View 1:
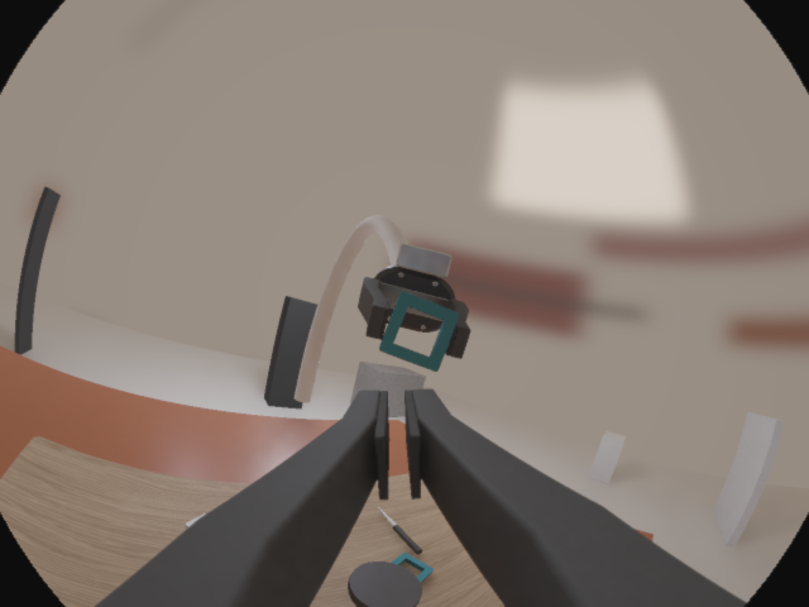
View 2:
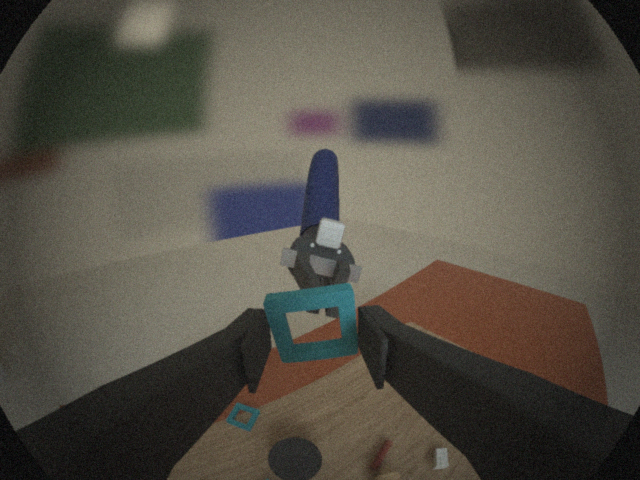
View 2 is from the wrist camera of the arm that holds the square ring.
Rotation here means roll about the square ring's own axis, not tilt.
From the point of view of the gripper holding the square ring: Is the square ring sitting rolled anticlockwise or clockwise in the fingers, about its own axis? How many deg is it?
anticlockwise, 7°
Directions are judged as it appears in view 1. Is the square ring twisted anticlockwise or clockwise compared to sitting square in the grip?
clockwise
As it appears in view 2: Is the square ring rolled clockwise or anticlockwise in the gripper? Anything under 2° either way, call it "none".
anticlockwise
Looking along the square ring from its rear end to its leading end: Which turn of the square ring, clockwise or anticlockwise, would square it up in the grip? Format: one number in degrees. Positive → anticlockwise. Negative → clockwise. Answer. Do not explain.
-7
